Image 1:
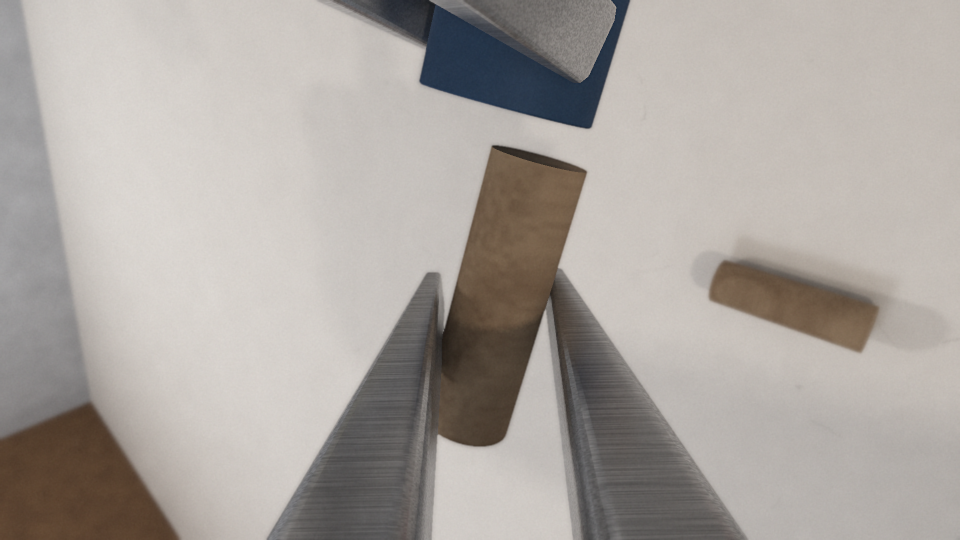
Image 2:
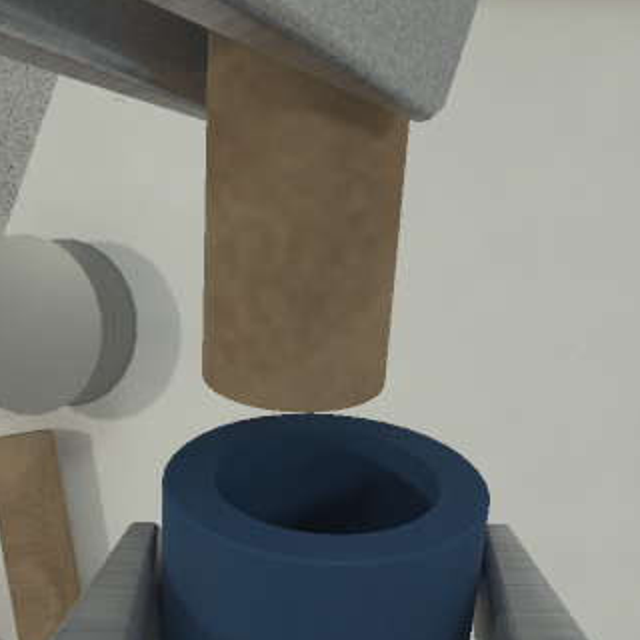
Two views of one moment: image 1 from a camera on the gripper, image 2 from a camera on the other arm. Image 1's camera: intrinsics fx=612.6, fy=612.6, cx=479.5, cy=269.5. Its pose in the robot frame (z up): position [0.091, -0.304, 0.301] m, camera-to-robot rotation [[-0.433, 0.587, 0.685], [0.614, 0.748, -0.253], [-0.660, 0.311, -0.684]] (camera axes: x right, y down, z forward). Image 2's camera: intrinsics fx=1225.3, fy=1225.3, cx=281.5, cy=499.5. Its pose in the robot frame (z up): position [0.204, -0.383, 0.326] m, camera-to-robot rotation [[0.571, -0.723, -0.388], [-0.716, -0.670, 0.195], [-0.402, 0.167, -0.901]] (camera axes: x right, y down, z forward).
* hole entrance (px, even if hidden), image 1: [505, 106]
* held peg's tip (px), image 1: [539, 158]
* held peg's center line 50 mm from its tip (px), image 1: [480, 366]
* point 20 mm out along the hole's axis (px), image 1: [480, 199]
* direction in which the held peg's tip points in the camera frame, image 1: [0.25, -0.92, -0.29]
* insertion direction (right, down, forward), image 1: [0.25, -0.92, -0.29]
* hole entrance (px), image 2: [326, 478]
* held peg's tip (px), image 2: [293, 375]
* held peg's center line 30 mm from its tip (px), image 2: [308, 105]
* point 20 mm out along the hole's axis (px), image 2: [338, 307]
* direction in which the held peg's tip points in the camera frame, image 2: [-0.05, 0.88, 0.47]
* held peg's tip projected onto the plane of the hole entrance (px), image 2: [289, 442]
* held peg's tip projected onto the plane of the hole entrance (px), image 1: [550, 118]
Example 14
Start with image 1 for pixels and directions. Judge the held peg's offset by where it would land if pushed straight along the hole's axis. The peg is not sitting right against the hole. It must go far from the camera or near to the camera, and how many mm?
Near to the camera, by 1 mm.
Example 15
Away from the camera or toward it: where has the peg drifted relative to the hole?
Away from it
